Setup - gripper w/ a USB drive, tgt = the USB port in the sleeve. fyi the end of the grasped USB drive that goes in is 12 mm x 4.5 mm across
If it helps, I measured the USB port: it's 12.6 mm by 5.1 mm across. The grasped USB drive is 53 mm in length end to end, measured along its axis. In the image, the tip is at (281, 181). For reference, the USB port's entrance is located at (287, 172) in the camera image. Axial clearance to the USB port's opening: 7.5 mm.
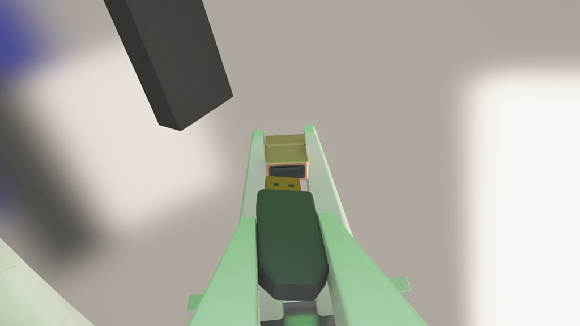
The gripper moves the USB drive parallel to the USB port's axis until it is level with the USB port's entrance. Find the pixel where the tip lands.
(281, 170)
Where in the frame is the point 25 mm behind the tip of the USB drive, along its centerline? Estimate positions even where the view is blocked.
(287, 225)
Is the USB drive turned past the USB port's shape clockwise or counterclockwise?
clockwise
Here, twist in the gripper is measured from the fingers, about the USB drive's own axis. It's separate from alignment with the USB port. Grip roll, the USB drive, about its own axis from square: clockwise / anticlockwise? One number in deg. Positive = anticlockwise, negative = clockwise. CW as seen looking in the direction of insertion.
-9
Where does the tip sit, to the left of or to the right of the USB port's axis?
left
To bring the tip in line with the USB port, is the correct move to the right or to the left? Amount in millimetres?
2 mm right
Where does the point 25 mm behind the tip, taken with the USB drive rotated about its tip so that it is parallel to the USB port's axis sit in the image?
(284, 226)
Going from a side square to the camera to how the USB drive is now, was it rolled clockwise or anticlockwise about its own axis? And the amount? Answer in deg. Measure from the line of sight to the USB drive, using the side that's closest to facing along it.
13° clockwise
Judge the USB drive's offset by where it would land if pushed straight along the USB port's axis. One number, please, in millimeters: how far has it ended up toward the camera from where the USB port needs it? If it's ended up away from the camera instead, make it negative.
+1 mm
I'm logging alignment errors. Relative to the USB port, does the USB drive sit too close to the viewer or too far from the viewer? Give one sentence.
It sits too close to the viewer.
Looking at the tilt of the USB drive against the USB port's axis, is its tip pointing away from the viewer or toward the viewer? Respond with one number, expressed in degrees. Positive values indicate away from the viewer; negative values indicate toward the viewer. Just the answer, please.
+1
